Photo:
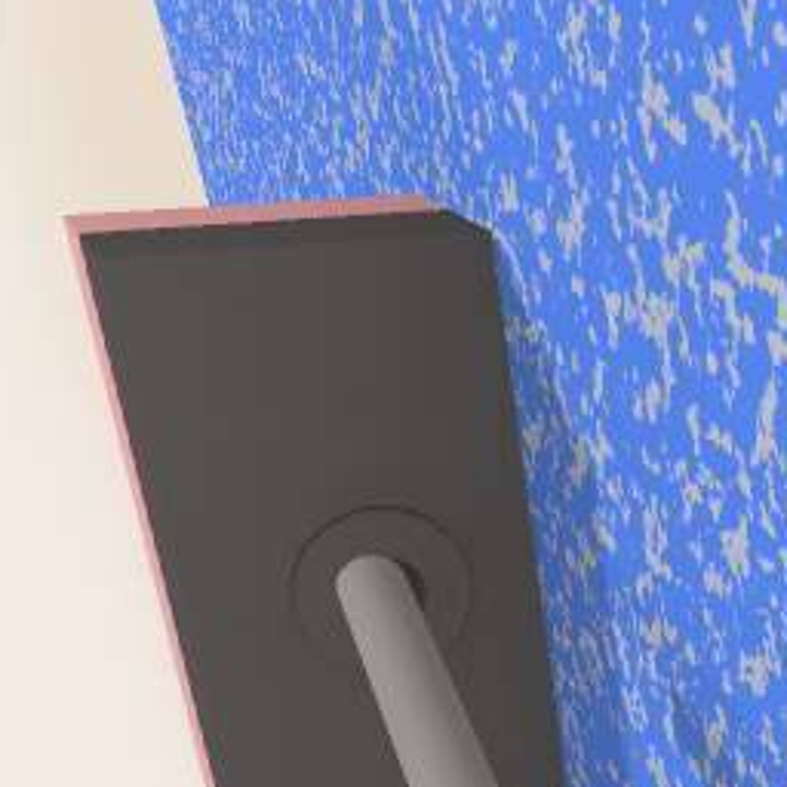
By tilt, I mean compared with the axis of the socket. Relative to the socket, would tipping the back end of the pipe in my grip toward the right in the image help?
Yes
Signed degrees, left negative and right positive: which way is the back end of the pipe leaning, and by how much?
-5.1°
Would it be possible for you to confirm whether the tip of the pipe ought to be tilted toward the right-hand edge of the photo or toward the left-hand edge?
It ought to be tilted toward the left-hand edge.
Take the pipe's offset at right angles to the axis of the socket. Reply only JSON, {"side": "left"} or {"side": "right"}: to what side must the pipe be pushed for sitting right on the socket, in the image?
{"side": "right"}
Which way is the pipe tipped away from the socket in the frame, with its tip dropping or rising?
rising
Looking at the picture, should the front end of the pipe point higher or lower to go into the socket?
lower
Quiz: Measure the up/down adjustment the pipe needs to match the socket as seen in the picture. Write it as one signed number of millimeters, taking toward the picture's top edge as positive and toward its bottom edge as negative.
-10.7 mm
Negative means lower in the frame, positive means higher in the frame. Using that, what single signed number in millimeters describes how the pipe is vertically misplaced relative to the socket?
+10.7 mm
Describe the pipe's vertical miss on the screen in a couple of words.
Too far up
